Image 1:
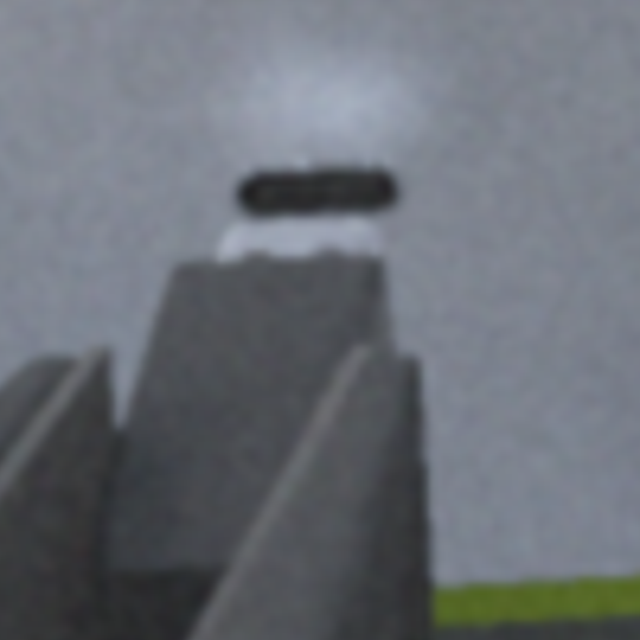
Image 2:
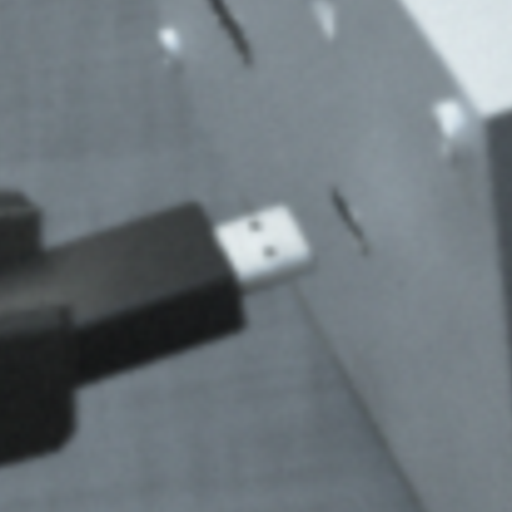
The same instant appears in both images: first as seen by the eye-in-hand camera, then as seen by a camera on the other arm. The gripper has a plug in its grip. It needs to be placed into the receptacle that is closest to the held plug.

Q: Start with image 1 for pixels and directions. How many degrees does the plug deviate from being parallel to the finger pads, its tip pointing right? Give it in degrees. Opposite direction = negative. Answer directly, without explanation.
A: -5

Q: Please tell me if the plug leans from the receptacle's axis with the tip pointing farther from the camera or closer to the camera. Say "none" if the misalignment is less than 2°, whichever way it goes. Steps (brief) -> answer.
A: Tip at (303, 238)
20 mm back along its center line: (246, 467)
If it were straight, that would be at (246, 467)
The difference has a component of 0.0 px farther from the camera
At about 17.19 px/mm, that's 0.0 / 17.19 = 0.0 mm
Its back end leans asin(0.0 / 20) = 0° that way
So: none

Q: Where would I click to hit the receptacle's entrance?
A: (318, 193)

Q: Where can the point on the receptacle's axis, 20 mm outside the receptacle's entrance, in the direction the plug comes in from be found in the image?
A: (264, 410)

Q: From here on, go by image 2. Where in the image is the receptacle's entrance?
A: (350, 221)

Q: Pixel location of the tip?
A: (300, 237)

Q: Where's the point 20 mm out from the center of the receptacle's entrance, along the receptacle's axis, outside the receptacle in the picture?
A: (128, 297)

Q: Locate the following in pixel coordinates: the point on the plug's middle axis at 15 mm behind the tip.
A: (133, 294)

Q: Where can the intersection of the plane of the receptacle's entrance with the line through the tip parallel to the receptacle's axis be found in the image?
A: (350, 220)

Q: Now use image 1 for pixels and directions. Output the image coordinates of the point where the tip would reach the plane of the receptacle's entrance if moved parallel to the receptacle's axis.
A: (314, 193)
